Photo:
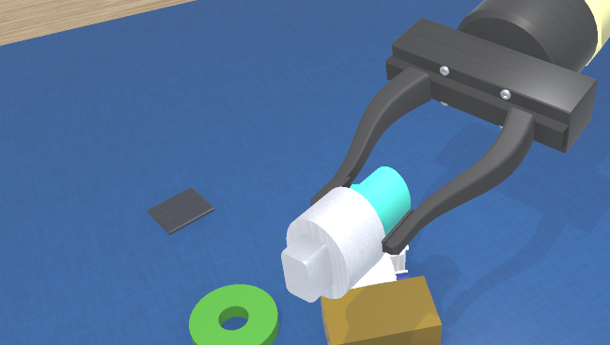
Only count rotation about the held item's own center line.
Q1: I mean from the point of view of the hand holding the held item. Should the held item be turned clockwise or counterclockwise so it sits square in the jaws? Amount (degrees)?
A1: counterclockwise, 6°
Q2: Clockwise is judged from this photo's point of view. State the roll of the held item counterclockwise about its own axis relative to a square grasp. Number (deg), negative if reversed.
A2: 6
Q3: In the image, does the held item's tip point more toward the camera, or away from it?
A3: toward
